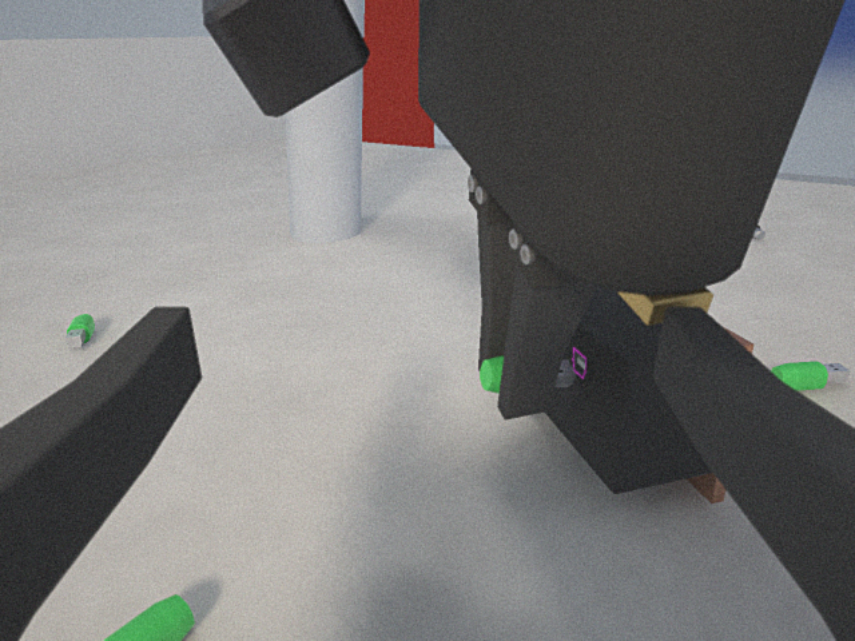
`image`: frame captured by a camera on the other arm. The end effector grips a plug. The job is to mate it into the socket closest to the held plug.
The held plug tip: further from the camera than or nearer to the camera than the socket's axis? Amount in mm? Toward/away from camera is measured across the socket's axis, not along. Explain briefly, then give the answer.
Tip at [568, 374], socket at [579, 363]
Gap along the axis ≈ 4.0 mm
Pushed straight in, it lands at [578, 372]
Its miss has a component of 2.1 px further from the camera
Scale that way ≈ 1.22 px/mm
Offset = 2.1 / 1.22 = 1.7 mm
Answer: 1.7 mm further
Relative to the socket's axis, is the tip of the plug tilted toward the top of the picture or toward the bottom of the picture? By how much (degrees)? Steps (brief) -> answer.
Tip at [568, 374]
30 mm back along its center line: [494, 375]
If it were straight, that would be at [492, 387]
The difference has a component of 11.9 px toward the top of the picture
At about 2.84 px/mm, that's 11.9 / 2.84 = 4.2 mm
Its rear end leans asin(4.2 / 30) = 8° that way, so its tip points toward the bottom of the picture
Answer: 8° down
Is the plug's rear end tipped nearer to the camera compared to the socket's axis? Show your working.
If it were straight, the plug would be seen about 65° from end-on
It's seen about 58° from end-on
Its rear end leans 65 - 58 = 7° nearer to the camera, so its tip points further from the camera
Answer: Yes
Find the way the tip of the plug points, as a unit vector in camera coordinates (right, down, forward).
[0.95, 0.02, 0.33]
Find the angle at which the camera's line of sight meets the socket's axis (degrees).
64
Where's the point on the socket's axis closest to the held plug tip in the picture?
[569, 365]
